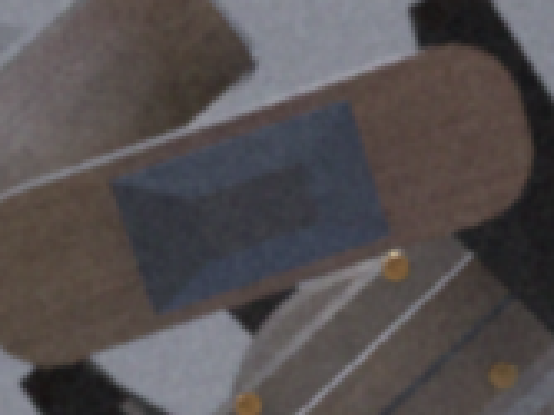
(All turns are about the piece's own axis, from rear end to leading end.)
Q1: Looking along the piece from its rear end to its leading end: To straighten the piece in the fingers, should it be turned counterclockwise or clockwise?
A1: Clockwise

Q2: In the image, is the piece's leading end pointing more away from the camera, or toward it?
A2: Toward
